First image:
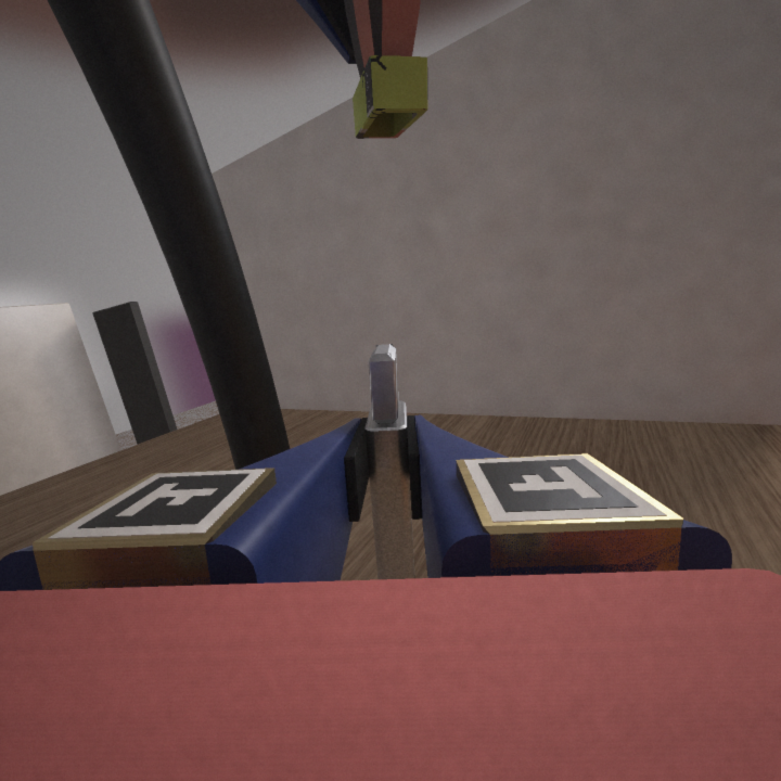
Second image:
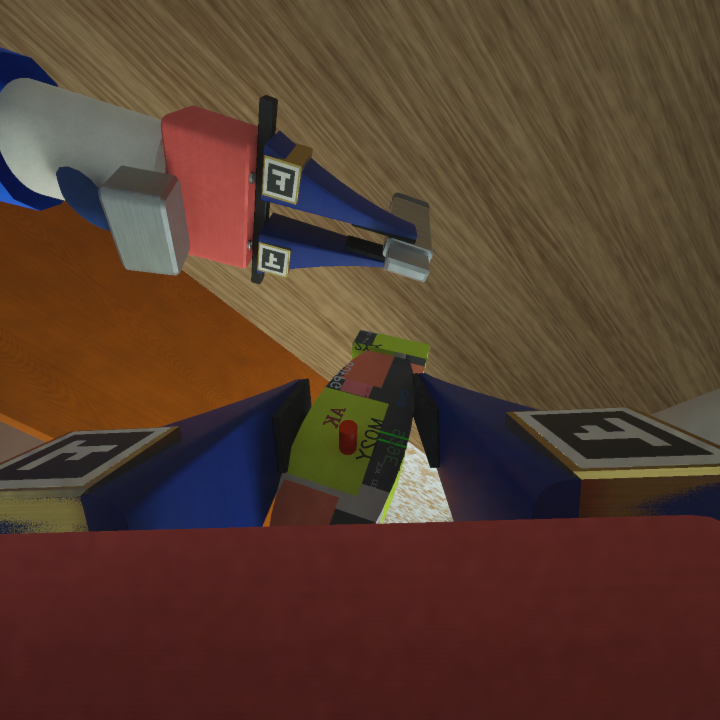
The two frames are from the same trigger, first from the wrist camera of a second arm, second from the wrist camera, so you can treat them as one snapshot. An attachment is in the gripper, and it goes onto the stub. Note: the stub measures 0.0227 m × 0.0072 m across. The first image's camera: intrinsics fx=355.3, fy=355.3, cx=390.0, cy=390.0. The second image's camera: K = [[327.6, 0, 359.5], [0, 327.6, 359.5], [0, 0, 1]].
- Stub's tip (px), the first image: (382, 348)
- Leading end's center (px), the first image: (387, 126)
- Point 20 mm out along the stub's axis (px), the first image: (378, 277)
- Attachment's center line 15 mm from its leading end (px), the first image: (383, 47)
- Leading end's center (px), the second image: (392, 348)
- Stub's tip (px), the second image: (406, 271)
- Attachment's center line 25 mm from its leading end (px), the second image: (375, 392)
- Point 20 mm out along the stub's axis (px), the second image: (405, 292)
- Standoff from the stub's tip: 55.6 mm
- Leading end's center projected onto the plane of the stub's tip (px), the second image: (398, 278)
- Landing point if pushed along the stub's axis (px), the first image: (399, 348)
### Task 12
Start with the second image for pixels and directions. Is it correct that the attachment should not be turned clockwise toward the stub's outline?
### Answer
No
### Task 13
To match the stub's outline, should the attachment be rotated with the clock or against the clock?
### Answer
with
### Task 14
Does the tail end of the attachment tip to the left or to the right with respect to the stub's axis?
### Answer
Left
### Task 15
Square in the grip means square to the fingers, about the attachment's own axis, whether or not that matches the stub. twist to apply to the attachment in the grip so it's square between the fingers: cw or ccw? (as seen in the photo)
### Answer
ccw
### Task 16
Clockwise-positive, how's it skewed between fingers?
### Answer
+6°
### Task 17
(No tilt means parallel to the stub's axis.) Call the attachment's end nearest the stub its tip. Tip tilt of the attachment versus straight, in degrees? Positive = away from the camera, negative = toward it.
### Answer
+3°
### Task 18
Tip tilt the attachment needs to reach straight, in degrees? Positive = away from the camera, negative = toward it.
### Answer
-3°
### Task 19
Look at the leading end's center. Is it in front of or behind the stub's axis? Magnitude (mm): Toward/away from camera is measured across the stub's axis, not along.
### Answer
4.1 mm behind
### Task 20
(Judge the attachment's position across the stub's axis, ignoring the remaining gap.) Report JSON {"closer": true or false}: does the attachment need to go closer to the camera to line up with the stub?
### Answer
{"closer": true}
